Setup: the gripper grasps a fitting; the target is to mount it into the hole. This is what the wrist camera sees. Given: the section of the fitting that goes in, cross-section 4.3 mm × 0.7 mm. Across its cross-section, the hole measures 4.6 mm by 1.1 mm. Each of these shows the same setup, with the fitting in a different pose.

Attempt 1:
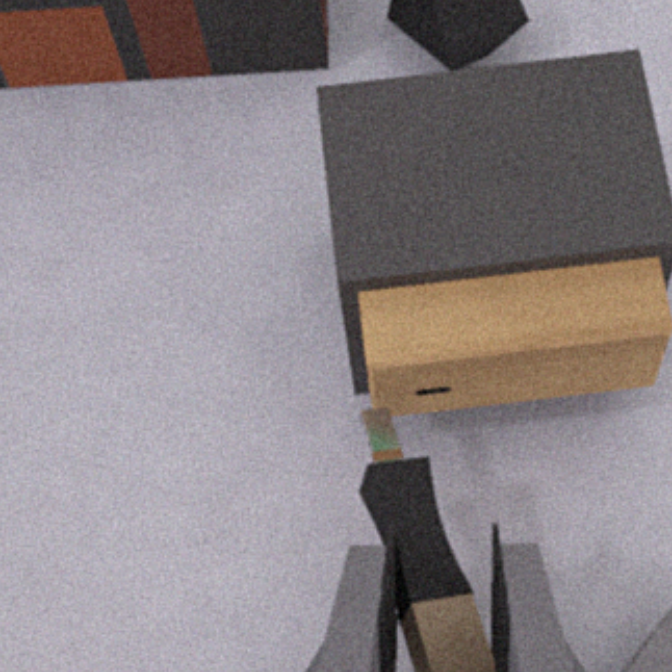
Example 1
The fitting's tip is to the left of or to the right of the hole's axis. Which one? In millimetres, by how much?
8.5 mm left
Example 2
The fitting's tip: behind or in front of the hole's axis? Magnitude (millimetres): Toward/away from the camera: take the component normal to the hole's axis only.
0.8 mm in front
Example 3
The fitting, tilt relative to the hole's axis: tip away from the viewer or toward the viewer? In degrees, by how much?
2° away

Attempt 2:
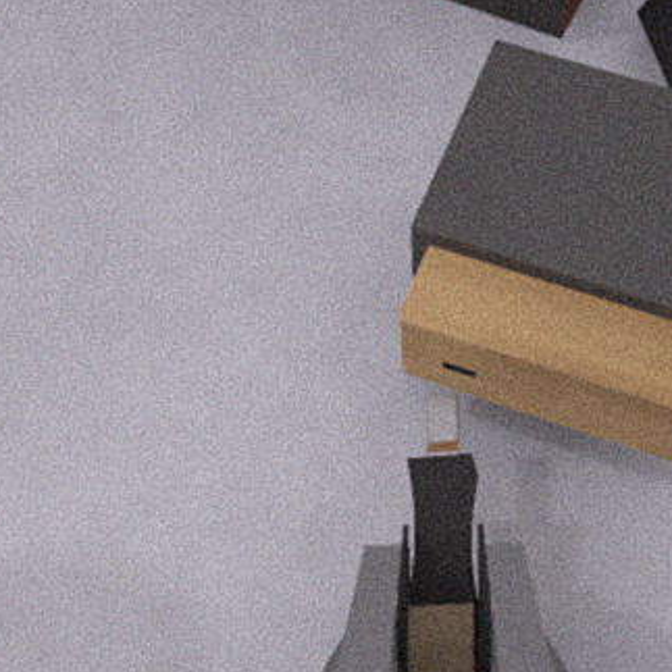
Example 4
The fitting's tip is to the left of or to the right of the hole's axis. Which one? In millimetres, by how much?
0.6 mm left
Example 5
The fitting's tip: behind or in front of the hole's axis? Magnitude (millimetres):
1.3 mm behind

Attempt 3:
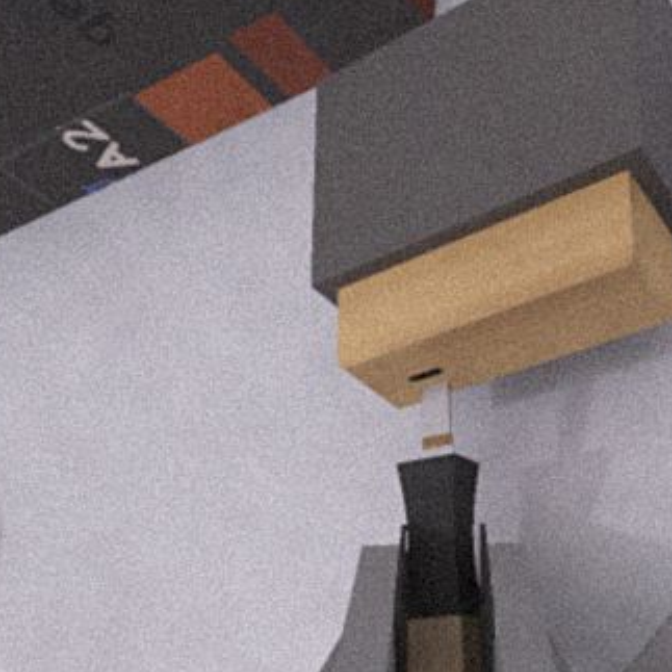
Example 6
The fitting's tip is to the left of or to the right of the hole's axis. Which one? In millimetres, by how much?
1.2 mm right
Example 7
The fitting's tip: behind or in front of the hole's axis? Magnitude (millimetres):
0.3 mm behind
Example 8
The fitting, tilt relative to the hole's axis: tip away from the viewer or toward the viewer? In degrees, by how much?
12° toward

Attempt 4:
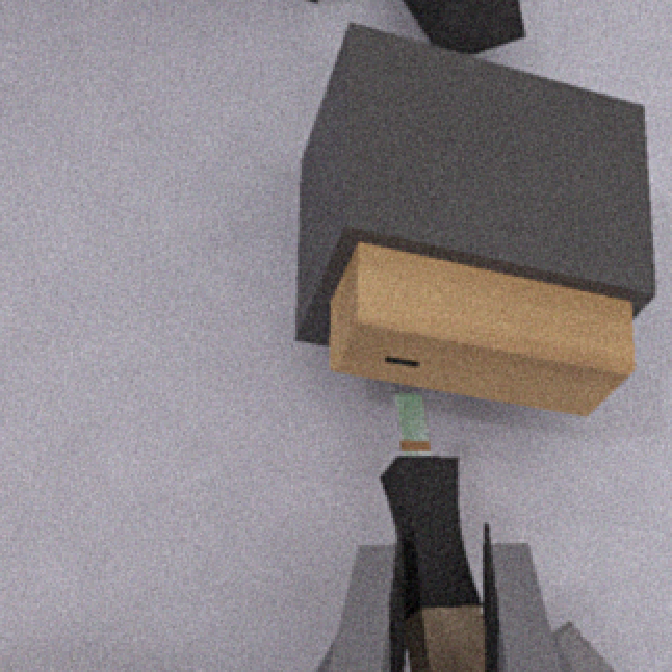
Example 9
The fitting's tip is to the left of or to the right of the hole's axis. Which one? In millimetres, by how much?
0.8 mm right
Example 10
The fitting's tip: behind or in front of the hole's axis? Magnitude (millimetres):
2.3 mm in front
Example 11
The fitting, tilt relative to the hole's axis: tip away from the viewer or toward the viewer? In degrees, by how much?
3° toward

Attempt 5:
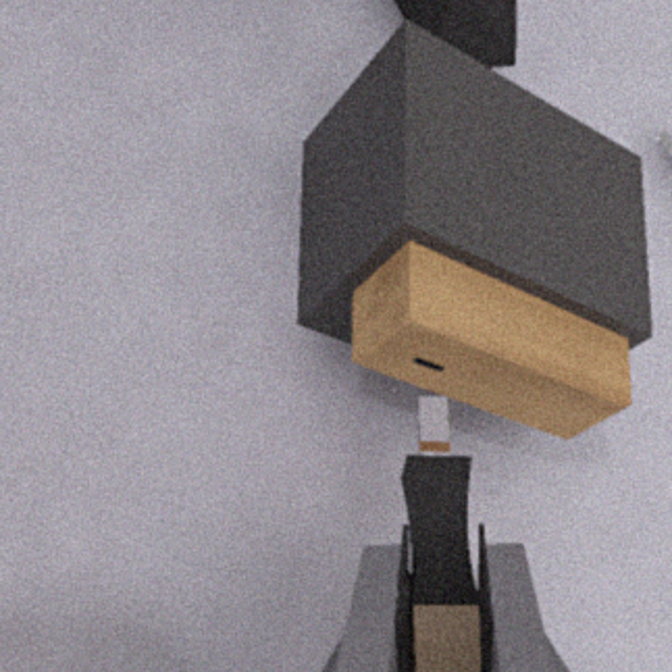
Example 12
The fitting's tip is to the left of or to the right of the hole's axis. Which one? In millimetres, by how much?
0.5 mm right
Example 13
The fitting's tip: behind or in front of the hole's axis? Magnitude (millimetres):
2.4 mm in front
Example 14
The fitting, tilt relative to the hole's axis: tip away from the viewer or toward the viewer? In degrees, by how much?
0°

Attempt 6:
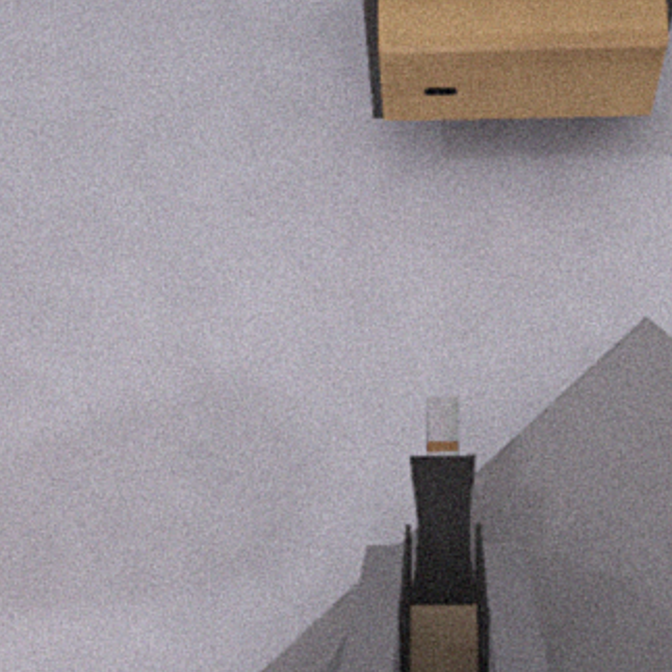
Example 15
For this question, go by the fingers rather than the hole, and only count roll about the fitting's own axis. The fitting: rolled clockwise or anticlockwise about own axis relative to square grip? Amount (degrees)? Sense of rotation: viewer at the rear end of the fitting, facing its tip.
0°
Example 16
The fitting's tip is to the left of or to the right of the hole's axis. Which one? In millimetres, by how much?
0.0 mm
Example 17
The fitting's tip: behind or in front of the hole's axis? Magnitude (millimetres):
0.0 mm
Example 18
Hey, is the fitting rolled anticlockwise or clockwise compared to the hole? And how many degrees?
0°
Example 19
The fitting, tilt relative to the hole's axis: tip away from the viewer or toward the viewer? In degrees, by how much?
0°

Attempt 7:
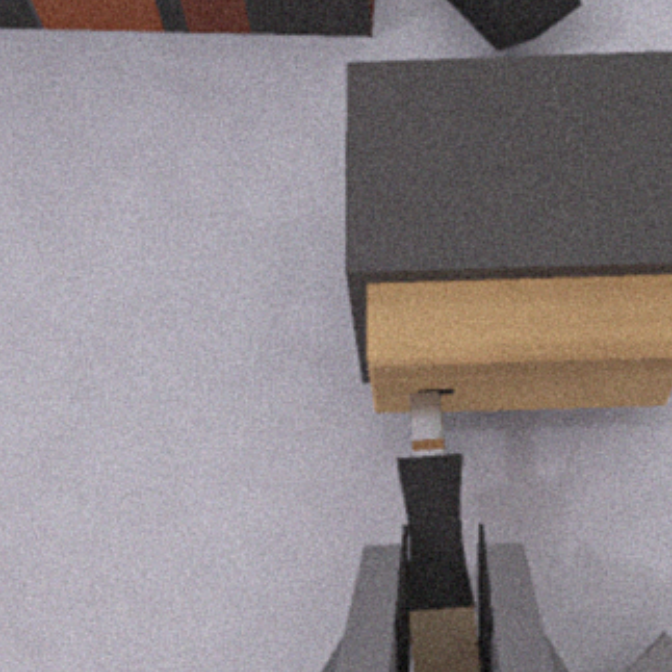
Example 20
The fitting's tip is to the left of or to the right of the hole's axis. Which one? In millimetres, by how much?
1.6 mm left
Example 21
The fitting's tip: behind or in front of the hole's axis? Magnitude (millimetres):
0.3 mm in front
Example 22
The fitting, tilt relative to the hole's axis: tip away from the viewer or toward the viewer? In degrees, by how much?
3° toward

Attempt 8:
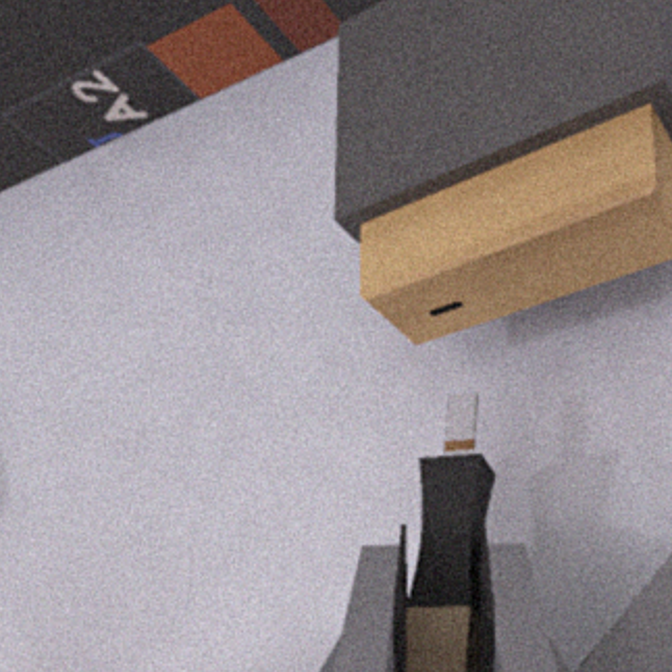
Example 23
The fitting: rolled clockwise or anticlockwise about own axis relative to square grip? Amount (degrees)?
18° anticlockwise
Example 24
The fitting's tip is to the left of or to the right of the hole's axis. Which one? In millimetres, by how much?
2.2 mm right
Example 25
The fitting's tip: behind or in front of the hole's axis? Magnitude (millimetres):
3.7 mm behind
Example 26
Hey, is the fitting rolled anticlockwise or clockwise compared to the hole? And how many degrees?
12° clockwise
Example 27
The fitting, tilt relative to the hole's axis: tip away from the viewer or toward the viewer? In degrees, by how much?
2° toward
